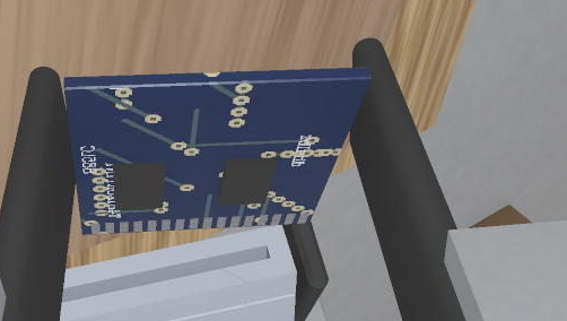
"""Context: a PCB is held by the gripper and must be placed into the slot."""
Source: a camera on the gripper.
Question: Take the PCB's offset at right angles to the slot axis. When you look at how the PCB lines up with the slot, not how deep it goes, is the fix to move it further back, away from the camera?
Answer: No
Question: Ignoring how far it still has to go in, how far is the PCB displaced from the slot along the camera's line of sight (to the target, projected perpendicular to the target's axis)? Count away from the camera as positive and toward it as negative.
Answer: +0.6 mm
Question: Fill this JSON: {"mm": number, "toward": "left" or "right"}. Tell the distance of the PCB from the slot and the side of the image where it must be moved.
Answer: {"mm": 6.2, "toward": "left"}
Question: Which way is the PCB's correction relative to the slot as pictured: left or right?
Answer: Left
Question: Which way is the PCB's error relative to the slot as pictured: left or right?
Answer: Right
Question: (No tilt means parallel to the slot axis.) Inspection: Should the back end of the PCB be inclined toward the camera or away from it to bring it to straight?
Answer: The back end should be inclined 9° away from the camera.
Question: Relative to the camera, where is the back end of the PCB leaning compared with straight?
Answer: Toward the camera
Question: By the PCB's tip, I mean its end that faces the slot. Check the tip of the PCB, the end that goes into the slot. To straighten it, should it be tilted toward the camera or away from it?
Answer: Toward the camera
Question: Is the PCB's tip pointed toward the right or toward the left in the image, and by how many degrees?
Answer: Toward the left, 6°
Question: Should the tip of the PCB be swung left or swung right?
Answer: It should be swung right.
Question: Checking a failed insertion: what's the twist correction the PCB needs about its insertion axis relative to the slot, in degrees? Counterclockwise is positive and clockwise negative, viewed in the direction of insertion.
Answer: 7°
